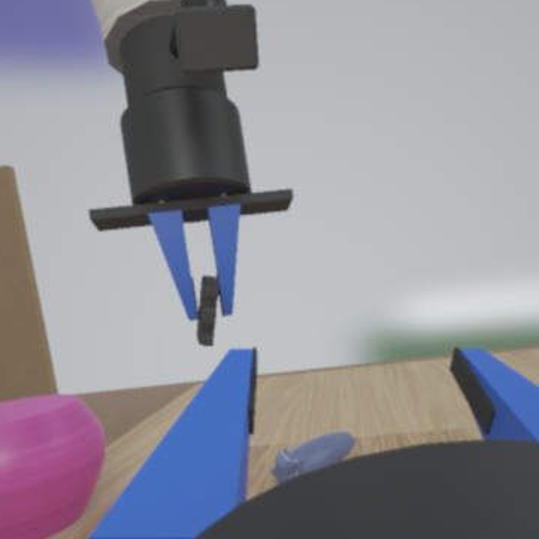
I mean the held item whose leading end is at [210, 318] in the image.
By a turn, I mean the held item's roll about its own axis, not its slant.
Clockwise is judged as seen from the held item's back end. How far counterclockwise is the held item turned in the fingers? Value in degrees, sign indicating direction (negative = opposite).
+14
